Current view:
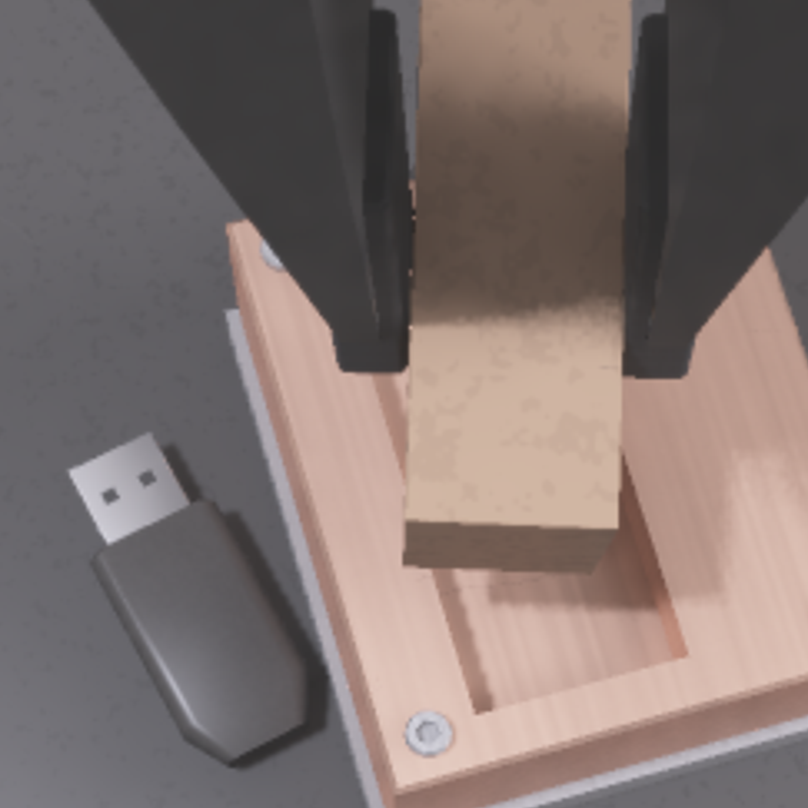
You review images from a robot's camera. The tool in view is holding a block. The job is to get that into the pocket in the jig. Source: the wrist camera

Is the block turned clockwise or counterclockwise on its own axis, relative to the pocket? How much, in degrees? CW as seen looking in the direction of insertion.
clockwise, 18°
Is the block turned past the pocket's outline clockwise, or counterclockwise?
clockwise
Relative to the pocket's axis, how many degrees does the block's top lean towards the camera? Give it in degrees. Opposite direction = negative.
7
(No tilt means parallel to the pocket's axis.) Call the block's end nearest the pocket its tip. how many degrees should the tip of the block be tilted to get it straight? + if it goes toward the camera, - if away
+7°
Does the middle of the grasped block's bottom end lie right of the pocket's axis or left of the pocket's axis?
left
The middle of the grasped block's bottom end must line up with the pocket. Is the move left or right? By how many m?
right, 0.0028 m
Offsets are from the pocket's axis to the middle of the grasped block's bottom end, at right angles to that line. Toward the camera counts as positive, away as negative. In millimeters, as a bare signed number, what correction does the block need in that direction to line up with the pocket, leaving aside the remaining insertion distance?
5.9
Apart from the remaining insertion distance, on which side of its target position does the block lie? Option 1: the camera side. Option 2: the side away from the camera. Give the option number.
2
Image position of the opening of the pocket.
[507, 445]
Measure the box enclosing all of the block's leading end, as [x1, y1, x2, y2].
[402, 67, 603, 574]
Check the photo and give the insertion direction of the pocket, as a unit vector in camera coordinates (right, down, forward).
[-0.07, 0.17, 0.98]
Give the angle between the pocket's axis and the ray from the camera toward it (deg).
23°
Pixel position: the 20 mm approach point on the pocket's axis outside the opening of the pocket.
[522, 372]
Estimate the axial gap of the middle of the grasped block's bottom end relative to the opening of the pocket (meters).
0.0189 m
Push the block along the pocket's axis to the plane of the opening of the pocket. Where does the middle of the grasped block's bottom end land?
[492, 394]
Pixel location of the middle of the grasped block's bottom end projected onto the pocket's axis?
[521, 376]
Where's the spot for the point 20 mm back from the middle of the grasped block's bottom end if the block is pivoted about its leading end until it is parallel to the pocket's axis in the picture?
[519, 224]
